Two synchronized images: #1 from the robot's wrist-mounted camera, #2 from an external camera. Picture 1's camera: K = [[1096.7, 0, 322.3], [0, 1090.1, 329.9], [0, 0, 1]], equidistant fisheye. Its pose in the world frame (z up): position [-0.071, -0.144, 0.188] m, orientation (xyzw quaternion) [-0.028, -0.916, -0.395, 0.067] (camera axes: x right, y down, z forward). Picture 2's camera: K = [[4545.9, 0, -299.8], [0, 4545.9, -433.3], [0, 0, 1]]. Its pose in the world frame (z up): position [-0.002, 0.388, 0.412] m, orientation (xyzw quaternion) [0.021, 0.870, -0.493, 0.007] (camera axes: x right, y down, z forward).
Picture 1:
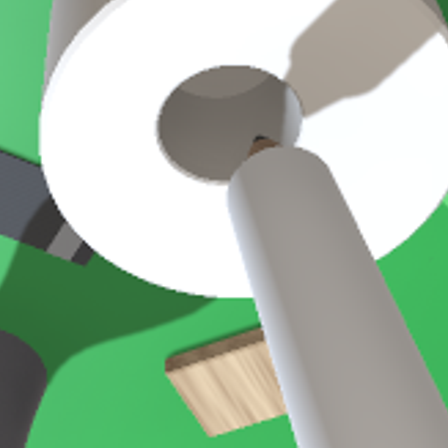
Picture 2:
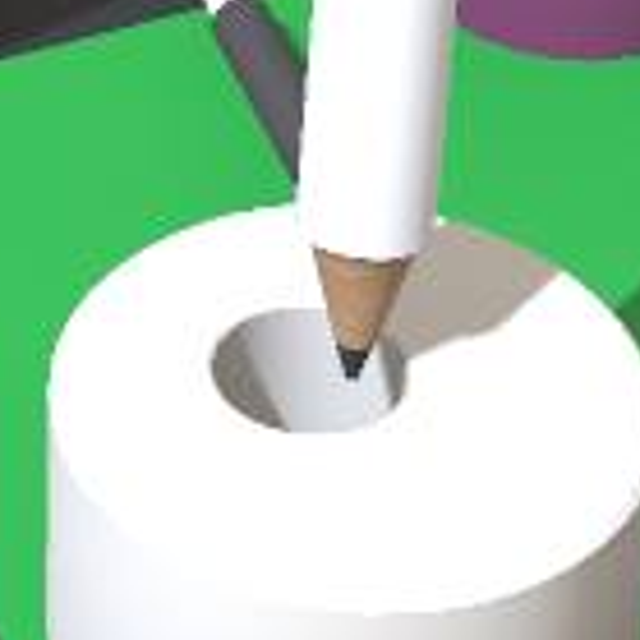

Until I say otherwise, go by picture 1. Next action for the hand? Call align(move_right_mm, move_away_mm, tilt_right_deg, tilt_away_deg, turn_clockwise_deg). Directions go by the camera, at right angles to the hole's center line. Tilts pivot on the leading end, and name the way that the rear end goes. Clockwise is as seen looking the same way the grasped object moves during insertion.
align(-4.4, -3.1, -5, 11, 0)
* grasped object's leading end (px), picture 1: (259, 139)
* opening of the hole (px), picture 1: (230, 127)
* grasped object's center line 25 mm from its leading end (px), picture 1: (286, 209)
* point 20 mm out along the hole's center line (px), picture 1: (241, 203)
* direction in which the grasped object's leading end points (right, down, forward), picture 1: [-0.21, -0.56, 0.80]
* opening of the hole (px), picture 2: (310, 366)
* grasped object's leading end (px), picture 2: (351, 376)
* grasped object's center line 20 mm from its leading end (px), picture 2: (364, 230)
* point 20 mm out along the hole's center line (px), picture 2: (316, 239)
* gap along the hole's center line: 0.5 mm
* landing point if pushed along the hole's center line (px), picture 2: (351, 380)
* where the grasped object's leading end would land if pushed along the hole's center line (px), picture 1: (259, 137)
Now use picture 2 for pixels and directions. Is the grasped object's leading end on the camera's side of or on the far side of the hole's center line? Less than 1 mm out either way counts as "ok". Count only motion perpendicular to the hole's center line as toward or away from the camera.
camera's side
